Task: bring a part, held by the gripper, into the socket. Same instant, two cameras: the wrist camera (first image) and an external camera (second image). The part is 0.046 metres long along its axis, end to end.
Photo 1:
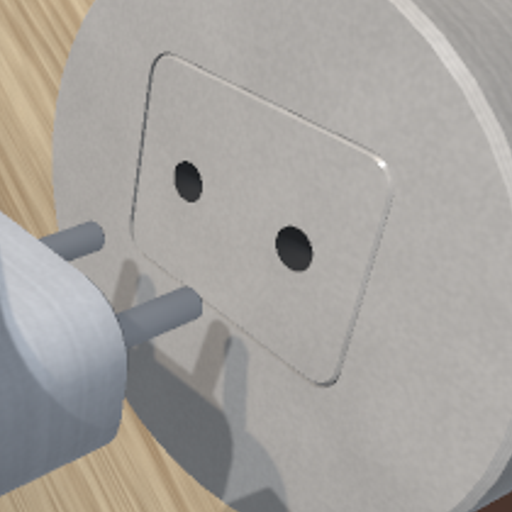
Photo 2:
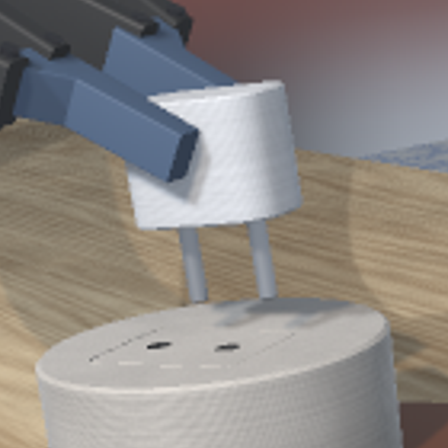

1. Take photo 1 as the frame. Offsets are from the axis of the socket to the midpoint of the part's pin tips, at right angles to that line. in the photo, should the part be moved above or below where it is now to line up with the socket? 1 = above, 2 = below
1
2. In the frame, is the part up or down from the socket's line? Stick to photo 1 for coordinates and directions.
It's down from the line in the frame.
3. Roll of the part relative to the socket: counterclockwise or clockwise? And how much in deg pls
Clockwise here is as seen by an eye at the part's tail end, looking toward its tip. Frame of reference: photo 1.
0°
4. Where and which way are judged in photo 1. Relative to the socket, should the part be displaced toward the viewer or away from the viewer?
Toward the viewer
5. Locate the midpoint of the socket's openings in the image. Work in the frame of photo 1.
(237, 213)
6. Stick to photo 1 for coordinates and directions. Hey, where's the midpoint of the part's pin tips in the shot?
(142, 266)
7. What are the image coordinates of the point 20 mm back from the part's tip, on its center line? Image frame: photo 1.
(20, 313)
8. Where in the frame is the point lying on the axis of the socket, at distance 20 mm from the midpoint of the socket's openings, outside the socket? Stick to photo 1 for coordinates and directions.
(110, 253)
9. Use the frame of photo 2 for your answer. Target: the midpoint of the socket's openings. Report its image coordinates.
(193, 346)
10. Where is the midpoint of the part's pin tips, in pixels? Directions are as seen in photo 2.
(234, 299)
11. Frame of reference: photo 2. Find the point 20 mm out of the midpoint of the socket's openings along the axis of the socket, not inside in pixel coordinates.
(180, 259)
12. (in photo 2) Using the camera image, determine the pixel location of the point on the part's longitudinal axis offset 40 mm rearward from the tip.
(203, 122)
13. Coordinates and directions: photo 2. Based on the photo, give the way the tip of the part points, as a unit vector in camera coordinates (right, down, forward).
[0.15, 0.92, 0.35]
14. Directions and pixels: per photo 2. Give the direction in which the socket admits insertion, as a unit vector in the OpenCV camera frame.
[0.11, 0.92, 0.38]
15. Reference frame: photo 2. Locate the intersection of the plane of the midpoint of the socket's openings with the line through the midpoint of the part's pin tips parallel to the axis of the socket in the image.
(238, 336)
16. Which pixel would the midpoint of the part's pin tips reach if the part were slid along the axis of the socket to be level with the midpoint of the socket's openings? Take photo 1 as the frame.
(192, 250)
